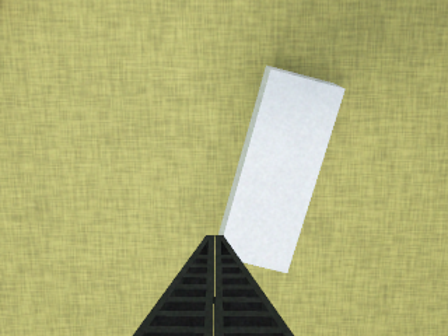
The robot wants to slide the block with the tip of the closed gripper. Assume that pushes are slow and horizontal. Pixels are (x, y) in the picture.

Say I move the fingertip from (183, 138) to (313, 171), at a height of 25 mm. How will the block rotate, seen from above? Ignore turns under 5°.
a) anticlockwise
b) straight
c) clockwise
c
